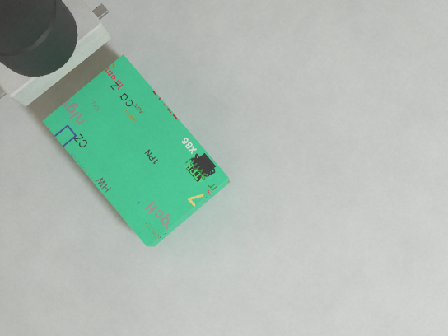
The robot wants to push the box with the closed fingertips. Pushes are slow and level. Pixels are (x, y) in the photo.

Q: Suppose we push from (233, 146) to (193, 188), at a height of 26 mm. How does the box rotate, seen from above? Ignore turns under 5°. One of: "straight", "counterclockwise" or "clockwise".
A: clockwise
